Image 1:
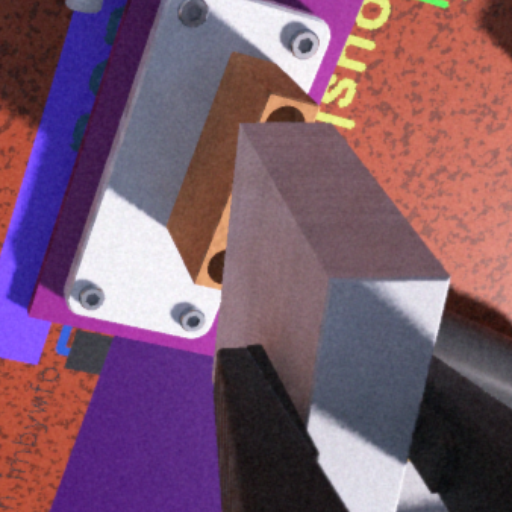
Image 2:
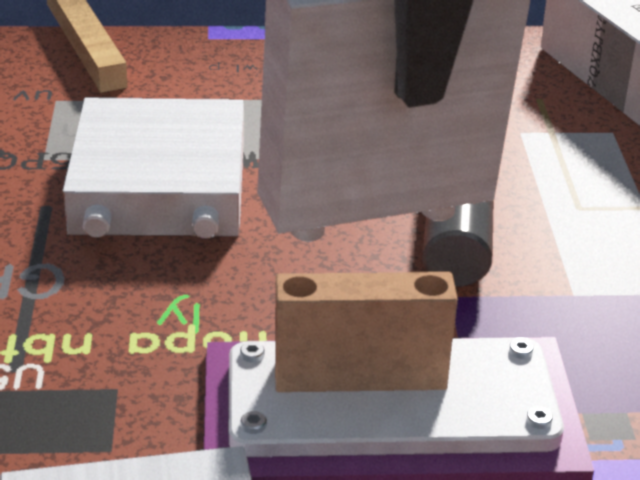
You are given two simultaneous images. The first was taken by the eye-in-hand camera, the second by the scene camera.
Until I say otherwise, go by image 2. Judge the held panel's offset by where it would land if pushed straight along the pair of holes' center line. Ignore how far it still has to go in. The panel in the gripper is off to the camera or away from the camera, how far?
To the camera, 5.6 mm.
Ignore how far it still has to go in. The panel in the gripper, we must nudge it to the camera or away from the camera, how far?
Away from the camera, 5.6 mm.
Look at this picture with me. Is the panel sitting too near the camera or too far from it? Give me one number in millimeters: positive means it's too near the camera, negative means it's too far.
+5.6 mm
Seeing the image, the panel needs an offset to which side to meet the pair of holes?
The left
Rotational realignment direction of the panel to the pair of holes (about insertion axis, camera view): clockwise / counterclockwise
clockwise
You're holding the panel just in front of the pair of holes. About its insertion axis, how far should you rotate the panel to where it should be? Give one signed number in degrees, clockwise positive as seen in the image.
+16°
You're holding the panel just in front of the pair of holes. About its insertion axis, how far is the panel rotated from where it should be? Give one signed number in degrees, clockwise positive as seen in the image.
-16°
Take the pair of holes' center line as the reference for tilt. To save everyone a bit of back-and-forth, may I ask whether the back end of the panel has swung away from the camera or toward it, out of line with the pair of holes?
Toward
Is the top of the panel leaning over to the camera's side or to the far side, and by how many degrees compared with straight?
To the camera's side, 2 degrees.
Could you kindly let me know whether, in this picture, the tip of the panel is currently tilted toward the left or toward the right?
The tip is tilted toward the left.
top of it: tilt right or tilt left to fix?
left
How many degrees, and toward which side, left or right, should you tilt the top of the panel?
2 degrees, left
